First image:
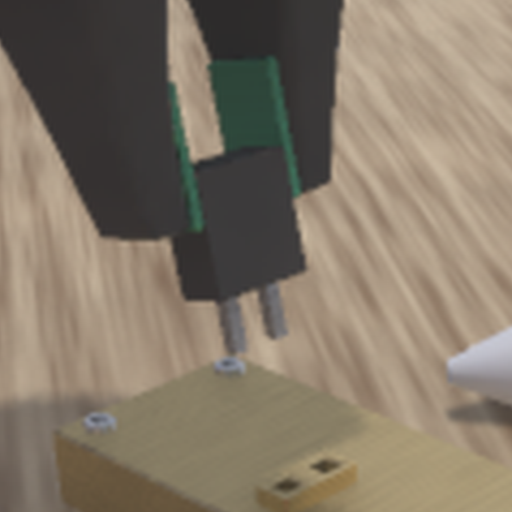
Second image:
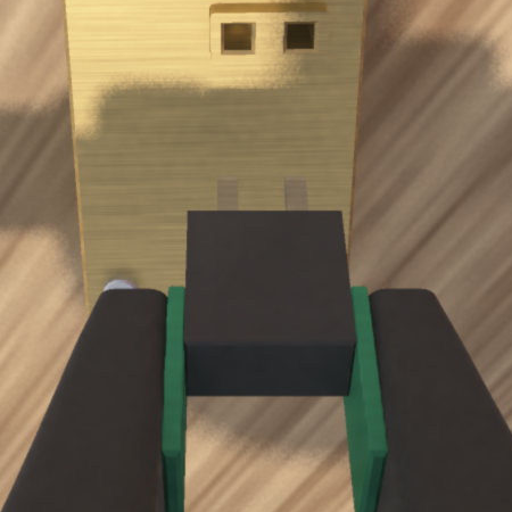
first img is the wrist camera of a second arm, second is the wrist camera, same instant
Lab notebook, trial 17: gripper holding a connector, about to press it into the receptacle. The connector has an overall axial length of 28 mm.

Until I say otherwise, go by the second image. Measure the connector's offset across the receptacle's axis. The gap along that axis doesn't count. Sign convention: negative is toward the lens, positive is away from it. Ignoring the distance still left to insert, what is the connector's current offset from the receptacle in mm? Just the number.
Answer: 10.8
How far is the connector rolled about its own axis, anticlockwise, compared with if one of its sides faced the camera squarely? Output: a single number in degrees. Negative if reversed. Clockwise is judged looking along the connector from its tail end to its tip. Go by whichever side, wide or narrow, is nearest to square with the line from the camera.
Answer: -3
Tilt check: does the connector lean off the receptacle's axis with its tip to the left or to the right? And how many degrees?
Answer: 4° right
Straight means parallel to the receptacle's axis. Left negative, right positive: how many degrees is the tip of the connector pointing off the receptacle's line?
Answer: 4°
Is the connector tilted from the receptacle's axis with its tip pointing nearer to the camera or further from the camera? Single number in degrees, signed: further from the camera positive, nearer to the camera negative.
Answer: -13
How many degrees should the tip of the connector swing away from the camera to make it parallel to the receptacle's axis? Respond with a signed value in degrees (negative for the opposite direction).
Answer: 13
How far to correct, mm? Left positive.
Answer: -3.6 mm
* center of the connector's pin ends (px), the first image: [257, 344]
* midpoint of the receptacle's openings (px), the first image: [306, 473]
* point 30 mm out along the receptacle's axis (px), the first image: [295, 287]
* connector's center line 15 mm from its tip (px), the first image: [237, 245]
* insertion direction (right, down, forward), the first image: [0.02, 0.85, 0.52]
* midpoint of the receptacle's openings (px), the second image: [269, 38]
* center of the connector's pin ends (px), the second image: [261, 183]
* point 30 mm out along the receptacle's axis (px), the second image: [289, 150]
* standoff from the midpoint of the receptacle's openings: 17.2 mm
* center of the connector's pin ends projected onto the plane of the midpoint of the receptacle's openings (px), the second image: [253, 117]
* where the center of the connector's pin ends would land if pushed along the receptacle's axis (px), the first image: [264, 446]
